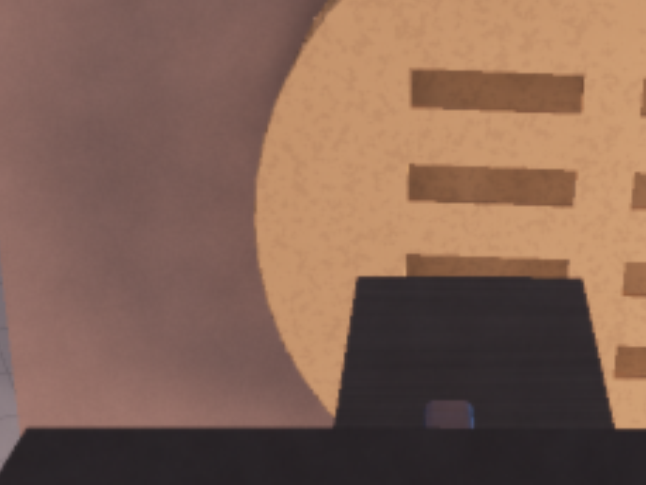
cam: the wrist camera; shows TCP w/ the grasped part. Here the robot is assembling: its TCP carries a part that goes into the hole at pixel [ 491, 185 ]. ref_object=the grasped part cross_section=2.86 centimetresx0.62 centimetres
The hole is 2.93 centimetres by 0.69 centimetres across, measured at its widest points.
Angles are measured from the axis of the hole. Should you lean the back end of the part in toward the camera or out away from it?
toward
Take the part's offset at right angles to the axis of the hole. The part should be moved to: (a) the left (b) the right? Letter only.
b
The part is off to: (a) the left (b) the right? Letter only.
a
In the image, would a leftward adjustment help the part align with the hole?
No
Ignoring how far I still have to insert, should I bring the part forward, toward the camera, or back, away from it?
I should bring it back.
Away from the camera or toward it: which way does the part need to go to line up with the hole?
away
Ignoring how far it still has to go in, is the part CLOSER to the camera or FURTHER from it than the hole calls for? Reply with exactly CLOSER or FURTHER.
CLOSER
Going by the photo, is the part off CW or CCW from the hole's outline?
It's off 2° CCW.
